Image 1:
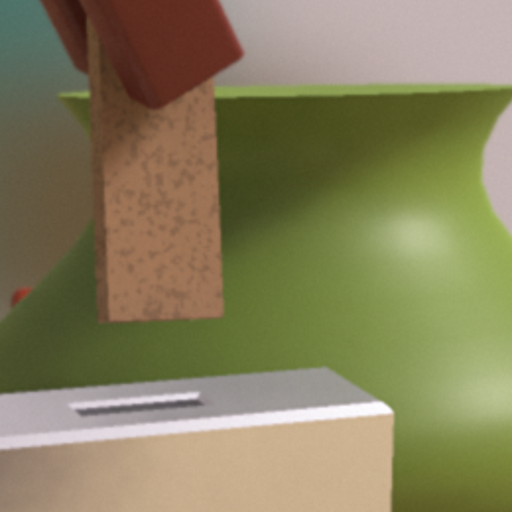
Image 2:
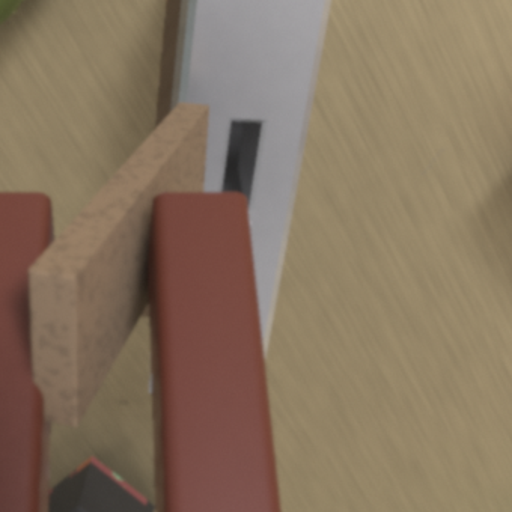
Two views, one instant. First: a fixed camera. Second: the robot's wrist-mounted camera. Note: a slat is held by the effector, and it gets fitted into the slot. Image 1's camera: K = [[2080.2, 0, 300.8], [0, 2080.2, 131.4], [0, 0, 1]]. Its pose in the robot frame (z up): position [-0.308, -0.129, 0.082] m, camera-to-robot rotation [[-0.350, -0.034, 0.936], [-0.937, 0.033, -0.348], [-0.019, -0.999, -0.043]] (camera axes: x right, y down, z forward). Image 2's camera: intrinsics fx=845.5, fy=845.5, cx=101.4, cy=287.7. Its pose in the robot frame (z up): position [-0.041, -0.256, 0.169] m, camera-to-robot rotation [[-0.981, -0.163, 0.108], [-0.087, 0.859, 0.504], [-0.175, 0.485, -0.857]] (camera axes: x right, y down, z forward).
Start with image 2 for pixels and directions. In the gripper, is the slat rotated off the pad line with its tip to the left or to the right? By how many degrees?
Right, 18°

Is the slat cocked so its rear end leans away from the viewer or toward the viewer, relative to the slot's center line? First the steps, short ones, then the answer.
Tip at [191, 156]
50 mm back along its center line: [88, 302]
If it were straight, that would be at [204, 330]
The difference has a component of 35.7 px toward the viewer
At about 8.23 px/mm, that's 35.7 / 8.23 = 4.3 mm
Its rear end leans asin(4.3 / 50) = 5° that way, so its tip points away from the viewer
=> Toward

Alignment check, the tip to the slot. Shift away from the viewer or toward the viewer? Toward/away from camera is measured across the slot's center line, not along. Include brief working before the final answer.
Image 2: tip at [191, 156], slot at [239, 172]
Image 1: tip at [161, 320], slot at [141, 404]
Let g be the gap along the axis, d the offset away from image 2's camera, and s the offset to the right in image 2
s ≈ -7.2 mm
In image 2 it looks -4.0 mm out along the axis: 0.38 g + 0.92 d + 0.06 s = -4.0
In image 1 it looks 11.2 mm out along the axis: 0.96 g - 0.15 d - 0.23 s = 11.2
Solving: g = 8.8 mm, d = -7.5 mm
=> Away

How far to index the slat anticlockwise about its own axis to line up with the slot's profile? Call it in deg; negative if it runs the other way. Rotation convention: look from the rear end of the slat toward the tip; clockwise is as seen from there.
-3

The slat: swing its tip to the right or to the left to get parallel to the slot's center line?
Left

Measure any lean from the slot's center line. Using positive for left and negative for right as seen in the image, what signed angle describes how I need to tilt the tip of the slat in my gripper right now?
13°
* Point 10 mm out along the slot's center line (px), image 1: [142, 330]
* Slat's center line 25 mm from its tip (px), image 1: [153, 137]
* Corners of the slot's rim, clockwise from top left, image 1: [73, 404], [196, 393], [209, 403], [84, 414]
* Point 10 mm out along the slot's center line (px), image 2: [244, 196]
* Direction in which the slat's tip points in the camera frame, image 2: [0.31, -0.44, 0.84]
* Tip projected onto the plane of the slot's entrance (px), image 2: [190, 136]
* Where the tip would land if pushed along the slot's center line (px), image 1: [160, 383]
